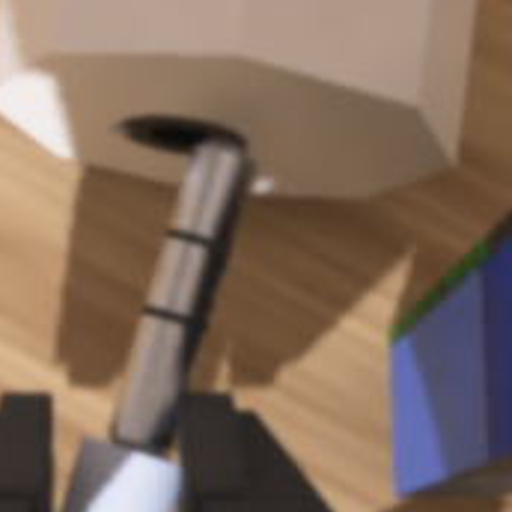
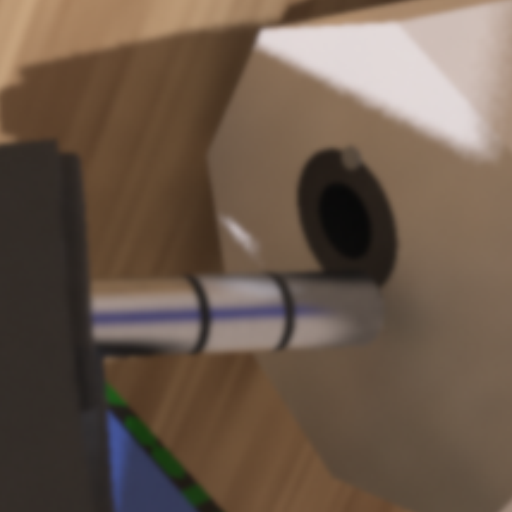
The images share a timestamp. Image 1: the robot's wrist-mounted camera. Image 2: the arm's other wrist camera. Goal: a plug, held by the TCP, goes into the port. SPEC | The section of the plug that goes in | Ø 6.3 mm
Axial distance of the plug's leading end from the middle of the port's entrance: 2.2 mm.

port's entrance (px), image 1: [183, 136]
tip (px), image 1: [228, 146]
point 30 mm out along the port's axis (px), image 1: [139, 437]
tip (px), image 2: [368, 307]
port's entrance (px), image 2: [345, 220]
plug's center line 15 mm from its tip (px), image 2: [207, 313]
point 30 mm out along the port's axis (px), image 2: [37, 300]
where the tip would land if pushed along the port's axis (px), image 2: [389, 300]
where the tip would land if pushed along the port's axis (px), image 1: [232, 123]

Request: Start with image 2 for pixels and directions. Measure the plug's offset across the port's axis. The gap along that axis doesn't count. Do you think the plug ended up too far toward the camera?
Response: Yes

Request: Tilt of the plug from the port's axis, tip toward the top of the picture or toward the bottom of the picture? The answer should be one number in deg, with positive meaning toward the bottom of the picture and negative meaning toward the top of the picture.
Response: 11

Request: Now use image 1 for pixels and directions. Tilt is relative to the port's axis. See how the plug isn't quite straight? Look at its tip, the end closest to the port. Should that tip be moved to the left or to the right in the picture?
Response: Left

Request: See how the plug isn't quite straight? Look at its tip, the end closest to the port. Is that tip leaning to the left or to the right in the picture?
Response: Right
